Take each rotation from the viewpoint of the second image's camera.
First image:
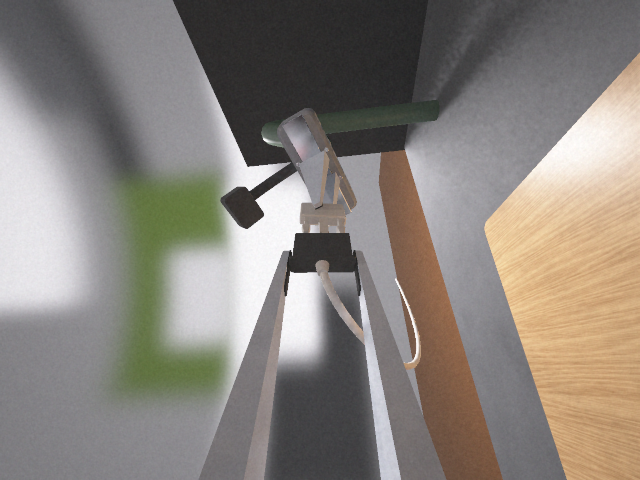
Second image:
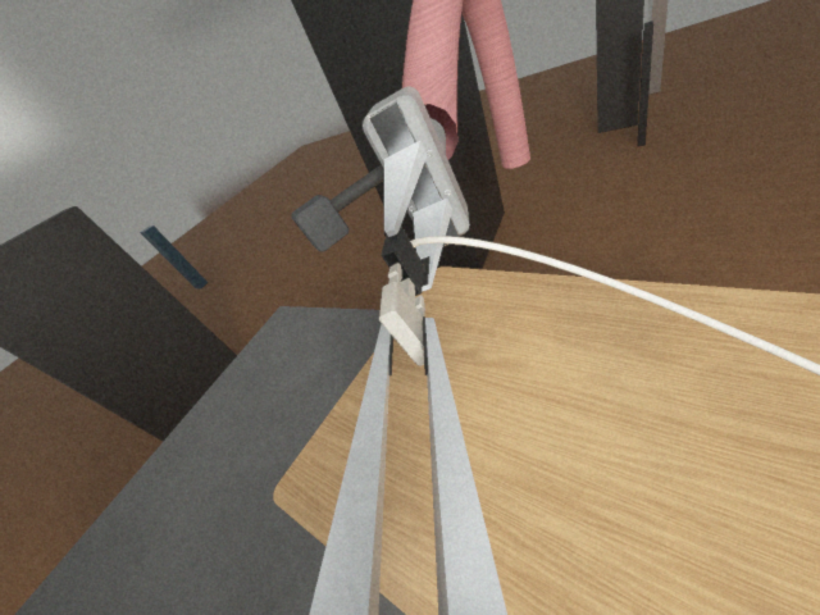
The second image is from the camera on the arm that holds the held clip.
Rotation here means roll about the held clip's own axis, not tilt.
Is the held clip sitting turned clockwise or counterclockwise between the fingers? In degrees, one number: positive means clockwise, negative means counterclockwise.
-31
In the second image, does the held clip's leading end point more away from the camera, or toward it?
Away
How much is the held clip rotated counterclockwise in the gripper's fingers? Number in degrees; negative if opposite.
31
